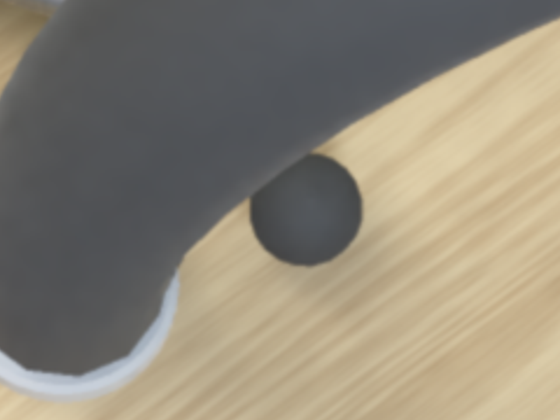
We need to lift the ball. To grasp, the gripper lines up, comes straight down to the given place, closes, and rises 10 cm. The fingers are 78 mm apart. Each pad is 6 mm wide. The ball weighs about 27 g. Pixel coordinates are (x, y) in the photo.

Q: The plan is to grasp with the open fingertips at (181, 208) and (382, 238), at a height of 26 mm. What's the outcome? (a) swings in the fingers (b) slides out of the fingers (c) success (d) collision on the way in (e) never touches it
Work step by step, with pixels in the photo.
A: Way in: clear.
The fingers overlap it by 18 mm from their tips.
Width at the pads: 40 mm
Once gripped, the pads press on it about 20° from head-on.
Weight: about 27 g
Center of mass: (305, 209), 8 mm horizontally from the middle of where it's gripped
The pads can hold that.
Answer: c
